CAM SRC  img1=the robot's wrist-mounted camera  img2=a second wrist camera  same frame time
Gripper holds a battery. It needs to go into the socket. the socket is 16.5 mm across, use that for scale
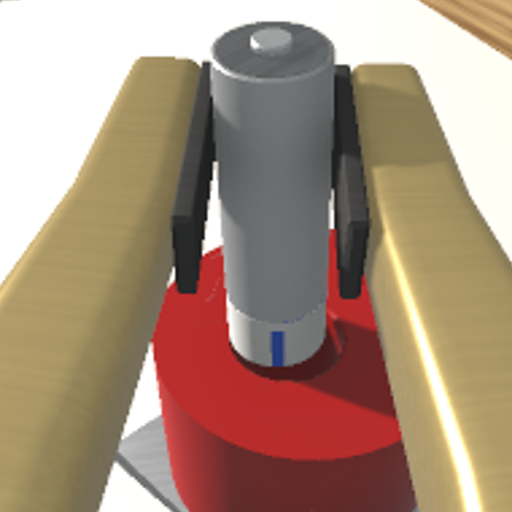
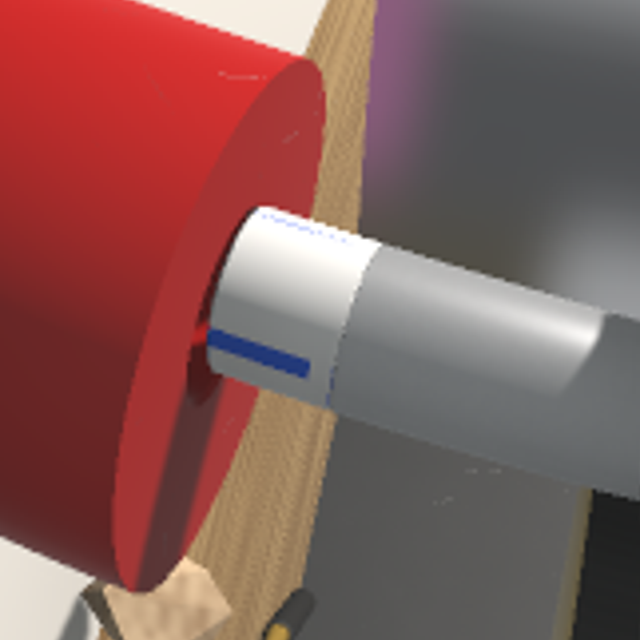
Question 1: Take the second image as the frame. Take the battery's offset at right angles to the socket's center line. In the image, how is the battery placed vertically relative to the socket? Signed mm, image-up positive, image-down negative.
+1.8 mm
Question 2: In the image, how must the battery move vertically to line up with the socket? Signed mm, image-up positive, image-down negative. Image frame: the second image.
-1.8 mm
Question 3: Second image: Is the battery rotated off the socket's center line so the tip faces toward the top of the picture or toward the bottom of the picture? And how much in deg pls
1° down
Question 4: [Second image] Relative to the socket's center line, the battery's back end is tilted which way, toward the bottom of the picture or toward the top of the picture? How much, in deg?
1° up
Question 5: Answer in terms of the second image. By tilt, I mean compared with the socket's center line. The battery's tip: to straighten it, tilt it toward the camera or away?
Toward, by 2°.
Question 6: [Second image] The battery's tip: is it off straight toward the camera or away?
Away, by 2°.
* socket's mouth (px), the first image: (288, 337)
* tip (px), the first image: (277, 331)
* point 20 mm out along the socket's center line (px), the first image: (292, 244)
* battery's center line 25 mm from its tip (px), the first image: (275, 212)
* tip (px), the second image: (237, 288)
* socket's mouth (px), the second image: (227, 307)
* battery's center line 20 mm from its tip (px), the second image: (468, 362)
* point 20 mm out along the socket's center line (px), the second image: (456, 385)
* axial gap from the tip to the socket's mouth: 0.4 mm
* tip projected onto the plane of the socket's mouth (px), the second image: (233, 286)
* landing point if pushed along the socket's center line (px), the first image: (277, 333)
